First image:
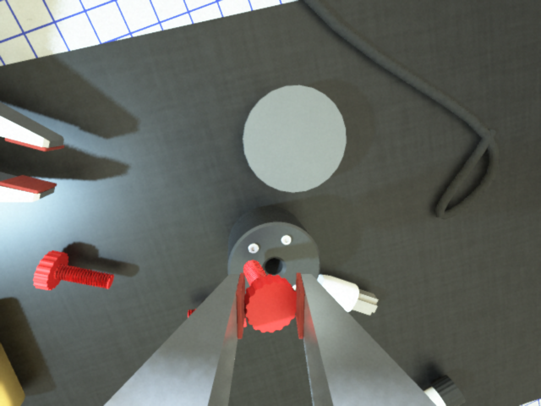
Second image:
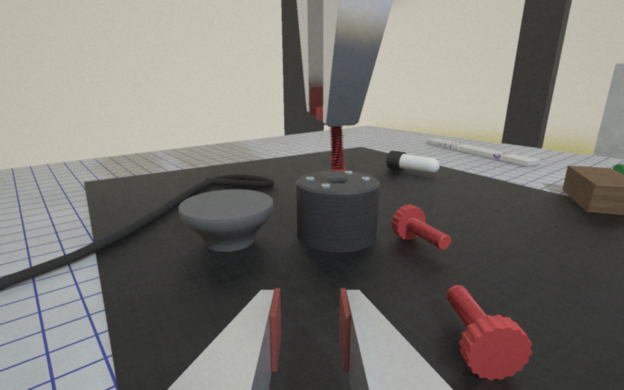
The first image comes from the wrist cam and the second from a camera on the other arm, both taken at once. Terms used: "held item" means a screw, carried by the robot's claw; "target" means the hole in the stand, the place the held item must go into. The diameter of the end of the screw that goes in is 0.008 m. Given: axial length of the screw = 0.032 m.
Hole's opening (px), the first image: (274, 267)
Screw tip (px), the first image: (251, 268)
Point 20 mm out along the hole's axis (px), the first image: (281, 289)
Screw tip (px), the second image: (338, 170)
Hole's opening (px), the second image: (337, 180)
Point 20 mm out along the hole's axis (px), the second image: (338, 144)
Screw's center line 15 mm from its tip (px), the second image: (336, 140)
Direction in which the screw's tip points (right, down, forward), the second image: [0.06, 0.98, 0.17]
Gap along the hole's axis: 9 mm
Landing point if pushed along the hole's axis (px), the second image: (337, 186)
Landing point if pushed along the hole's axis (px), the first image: (250, 259)
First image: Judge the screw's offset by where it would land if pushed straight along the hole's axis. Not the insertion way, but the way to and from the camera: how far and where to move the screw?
7 mm farther from the camera
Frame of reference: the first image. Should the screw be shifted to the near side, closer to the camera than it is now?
No
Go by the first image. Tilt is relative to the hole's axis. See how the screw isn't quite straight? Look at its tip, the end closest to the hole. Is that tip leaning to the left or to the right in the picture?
Left
